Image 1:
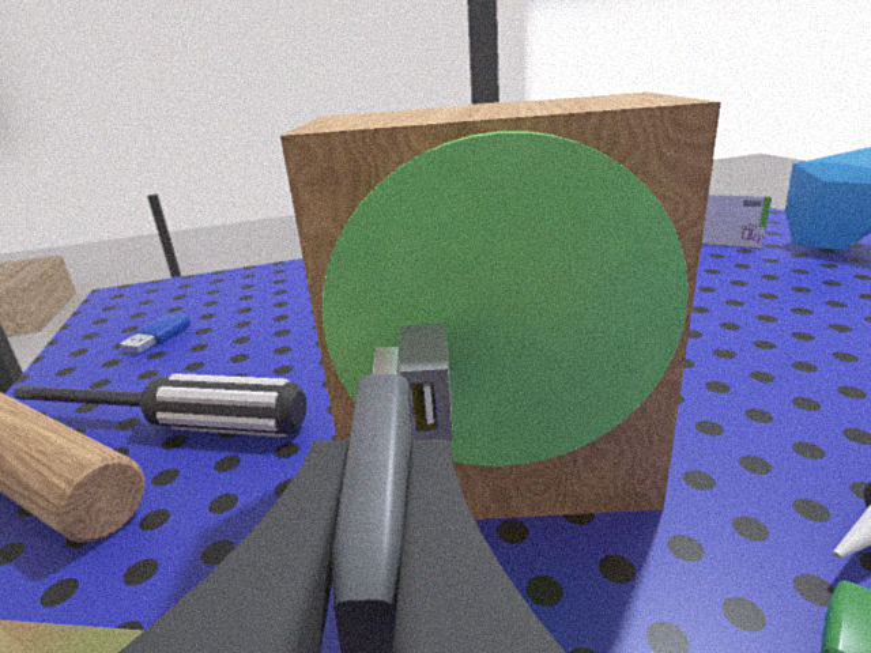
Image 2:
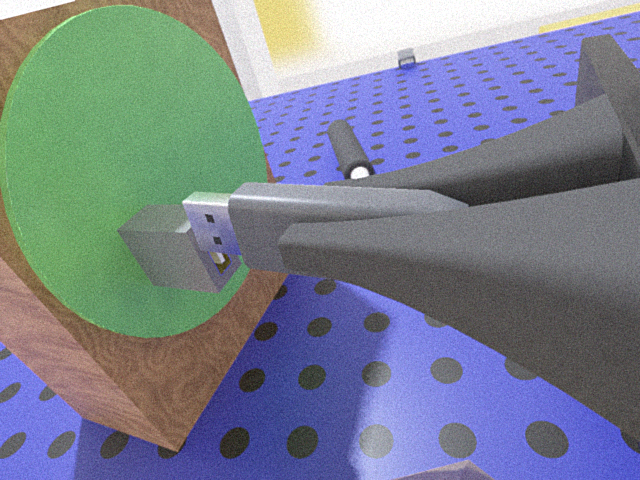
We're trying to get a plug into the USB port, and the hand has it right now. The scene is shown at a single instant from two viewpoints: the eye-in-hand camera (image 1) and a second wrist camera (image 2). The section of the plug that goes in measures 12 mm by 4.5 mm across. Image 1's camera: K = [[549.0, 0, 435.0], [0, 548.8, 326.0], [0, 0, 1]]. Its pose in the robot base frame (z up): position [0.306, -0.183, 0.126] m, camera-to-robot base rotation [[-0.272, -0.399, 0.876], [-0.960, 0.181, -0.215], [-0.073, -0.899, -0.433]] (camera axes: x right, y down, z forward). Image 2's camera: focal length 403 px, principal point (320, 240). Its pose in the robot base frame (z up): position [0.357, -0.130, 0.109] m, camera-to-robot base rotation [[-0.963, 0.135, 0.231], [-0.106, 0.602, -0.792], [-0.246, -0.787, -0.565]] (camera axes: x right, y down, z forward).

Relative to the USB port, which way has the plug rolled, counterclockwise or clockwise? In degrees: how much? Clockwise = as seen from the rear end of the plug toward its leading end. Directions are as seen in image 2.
4° clockwise

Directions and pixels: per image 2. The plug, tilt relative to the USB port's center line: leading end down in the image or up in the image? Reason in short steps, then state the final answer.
Leading end at (197, 221)
10 mm back along its center line: (237, 225)
If it were straight, that would be at (236, 222)
The difference has a component of 2.7 px down in the image
At about 5.05 px/mm, that's 2.7 / 5.05 = 0.5 mm
Its rear end leans asin(0.5 / 10) = 3° that way, so its leading end points up in the image
Final answer: up

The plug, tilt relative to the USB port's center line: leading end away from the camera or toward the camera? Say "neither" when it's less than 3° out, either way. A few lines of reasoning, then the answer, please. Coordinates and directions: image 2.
Leading end at (197, 221)
10 mm back along its center line: (237, 225)
If it were straight, that would be at (236, 222)
The difference has a component of 2.2 px away from the camera
At about 3.17 px/mm, that's 2.2 / 3.17 = 0.7 mm
Its rear end leans asin(0.7 / 10) = 4° that way, so its leading end points toward the camera
Final answer: toward

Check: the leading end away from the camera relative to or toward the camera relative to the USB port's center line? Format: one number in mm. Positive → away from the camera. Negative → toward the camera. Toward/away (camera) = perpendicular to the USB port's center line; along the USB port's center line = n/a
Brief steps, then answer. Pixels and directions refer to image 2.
Image 2: leading end at (197, 221), USB port at (216, 249)
Image 1: leading end at (388, 371), USB port at (424, 407)
Let g be the gap along the axis, d the offset away from image 2's camera, and s the offset downward in image 2
s ≈ -6.0 mm
In image 2 it looks -4.2 mm out along the axis: 0.76 g + 0.65 d + 0.03 s = -4.2
In image 1 it looks -7.4 mm across the axis (right is positive): 0.84 d - 0.54 s = -7.4
Solving: g = 5.5 mm, d = -12.7 mm
Final answer: -12.7
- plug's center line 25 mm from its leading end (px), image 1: (381, 462)
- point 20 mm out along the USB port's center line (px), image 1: (422, 469)
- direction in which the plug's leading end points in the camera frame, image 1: [-0.02, -0.51, 0.86]
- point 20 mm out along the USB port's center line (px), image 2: (287, 253)
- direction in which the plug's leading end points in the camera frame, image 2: [-0.92, -0.09, 0.38]
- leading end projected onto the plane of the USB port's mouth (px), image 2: (177, 221)
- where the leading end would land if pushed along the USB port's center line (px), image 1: (390, 358)

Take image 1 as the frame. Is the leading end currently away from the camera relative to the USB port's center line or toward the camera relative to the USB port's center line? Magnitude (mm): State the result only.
11.5 mm toward

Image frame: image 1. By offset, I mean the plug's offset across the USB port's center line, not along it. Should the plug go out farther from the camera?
Yes
